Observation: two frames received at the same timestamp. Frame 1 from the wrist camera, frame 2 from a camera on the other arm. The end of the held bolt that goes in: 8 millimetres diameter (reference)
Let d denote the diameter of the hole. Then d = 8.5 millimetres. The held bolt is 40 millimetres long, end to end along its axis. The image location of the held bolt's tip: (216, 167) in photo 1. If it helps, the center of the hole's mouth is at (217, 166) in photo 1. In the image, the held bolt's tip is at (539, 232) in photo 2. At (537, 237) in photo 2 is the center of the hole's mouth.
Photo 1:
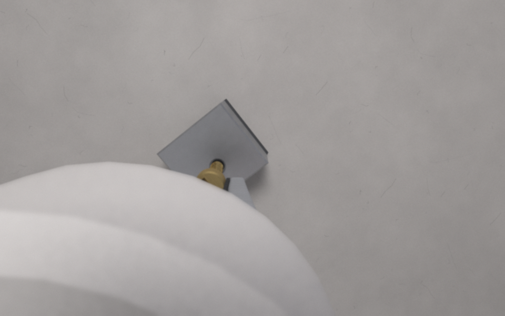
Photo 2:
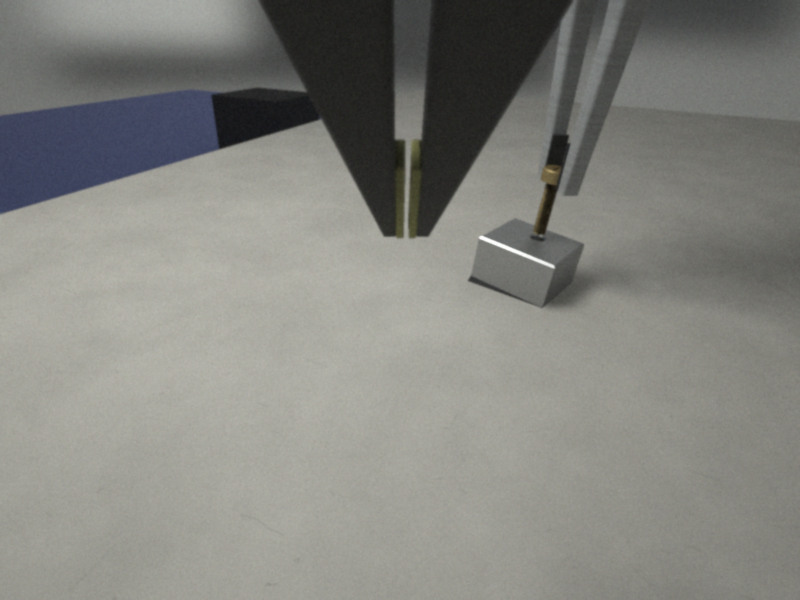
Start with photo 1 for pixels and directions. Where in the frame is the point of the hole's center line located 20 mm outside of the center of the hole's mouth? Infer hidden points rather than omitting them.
(214, 174)

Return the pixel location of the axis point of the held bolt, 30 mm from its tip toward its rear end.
(211, 181)

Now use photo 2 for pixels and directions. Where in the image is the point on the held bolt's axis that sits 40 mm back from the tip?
(556, 169)

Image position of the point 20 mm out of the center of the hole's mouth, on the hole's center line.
(546, 207)

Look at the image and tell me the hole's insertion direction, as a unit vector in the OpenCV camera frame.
[-0.10, 0.83, 0.55]

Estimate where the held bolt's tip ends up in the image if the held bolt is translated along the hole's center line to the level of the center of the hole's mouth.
(537, 237)

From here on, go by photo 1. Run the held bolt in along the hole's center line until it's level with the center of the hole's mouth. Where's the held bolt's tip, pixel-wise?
(217, 166)

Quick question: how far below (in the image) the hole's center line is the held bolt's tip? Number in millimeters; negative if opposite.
-0.2

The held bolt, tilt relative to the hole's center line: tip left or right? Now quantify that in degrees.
Left, 0.6°

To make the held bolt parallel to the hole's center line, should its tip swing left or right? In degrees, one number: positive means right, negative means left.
0.6

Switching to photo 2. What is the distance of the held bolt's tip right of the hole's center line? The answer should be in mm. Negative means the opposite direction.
-0.1
